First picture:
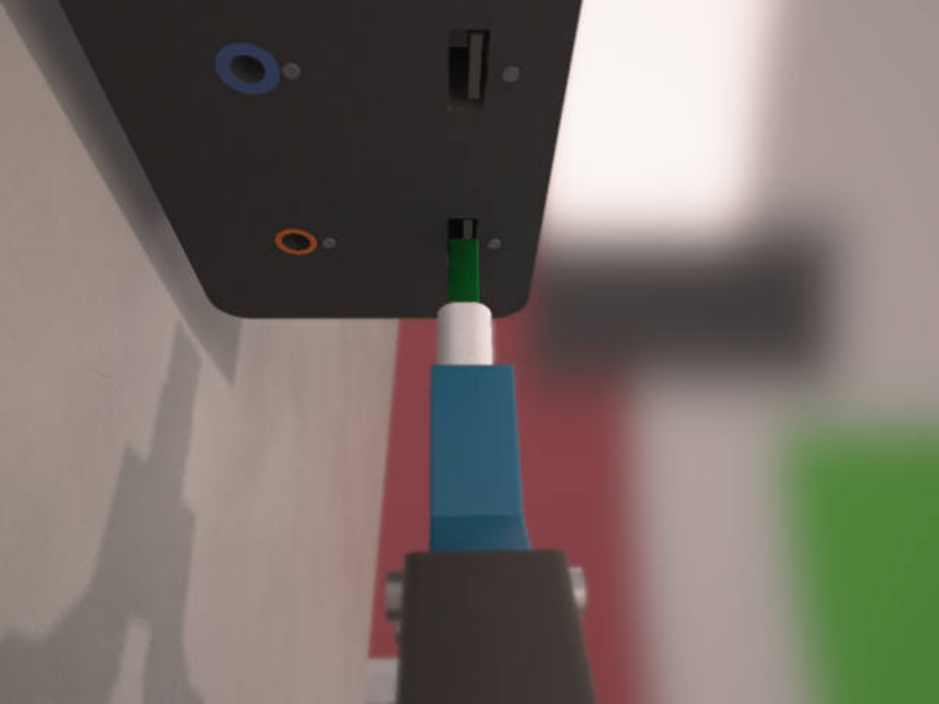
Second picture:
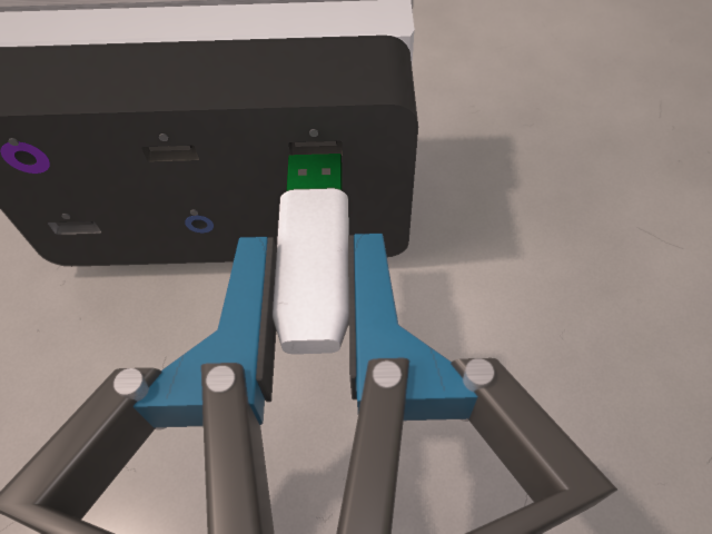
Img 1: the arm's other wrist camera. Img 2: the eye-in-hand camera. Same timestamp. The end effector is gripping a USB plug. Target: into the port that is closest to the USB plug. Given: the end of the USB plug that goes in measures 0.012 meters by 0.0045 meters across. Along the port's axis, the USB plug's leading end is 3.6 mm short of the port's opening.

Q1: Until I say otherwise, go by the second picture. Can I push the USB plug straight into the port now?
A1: Yes. It's lined up and straight, so guide it straight in.
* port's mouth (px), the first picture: (461, 242)
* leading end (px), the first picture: (462, 261)
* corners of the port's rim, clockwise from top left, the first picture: (447, 218), (478, 218), (475, 265), (446, 264)
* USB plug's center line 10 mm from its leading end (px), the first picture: (463, 314)
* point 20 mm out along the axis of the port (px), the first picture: (463, 351)
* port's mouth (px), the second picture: (315, 149)
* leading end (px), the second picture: (315, 160)
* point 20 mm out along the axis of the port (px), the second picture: (313, 215)
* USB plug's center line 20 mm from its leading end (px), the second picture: (313, 229)
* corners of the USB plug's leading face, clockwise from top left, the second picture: (288, 154), (341, 152), (342, 166), (290, 168)
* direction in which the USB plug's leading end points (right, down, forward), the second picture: [-0.02, -0.84, 0.55]
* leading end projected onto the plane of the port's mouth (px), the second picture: (315, 149)
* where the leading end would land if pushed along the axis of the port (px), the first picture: (461, 242)
